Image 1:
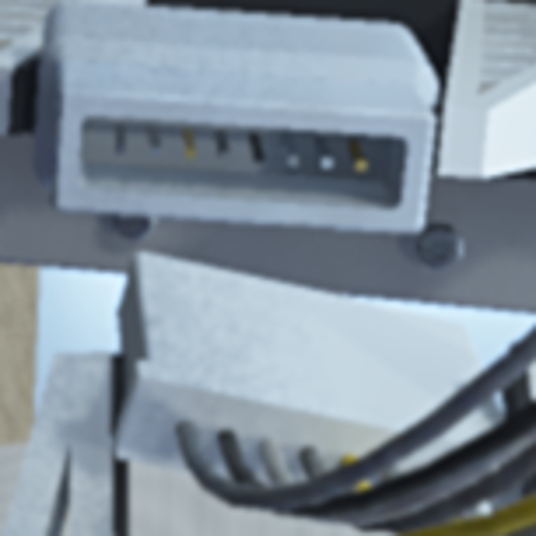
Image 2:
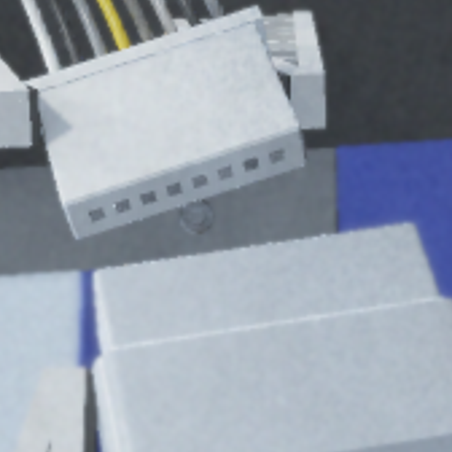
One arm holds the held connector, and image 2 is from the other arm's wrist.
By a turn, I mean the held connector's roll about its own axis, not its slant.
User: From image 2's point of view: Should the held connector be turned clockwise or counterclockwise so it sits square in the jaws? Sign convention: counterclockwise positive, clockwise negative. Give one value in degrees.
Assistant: -16.5
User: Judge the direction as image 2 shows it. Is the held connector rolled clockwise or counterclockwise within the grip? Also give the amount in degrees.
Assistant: counterclockwise, 16.5°
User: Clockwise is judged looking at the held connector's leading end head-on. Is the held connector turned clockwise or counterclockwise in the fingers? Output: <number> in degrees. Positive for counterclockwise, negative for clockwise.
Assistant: 16.5
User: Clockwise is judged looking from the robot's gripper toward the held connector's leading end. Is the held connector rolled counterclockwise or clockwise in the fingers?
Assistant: clockwise
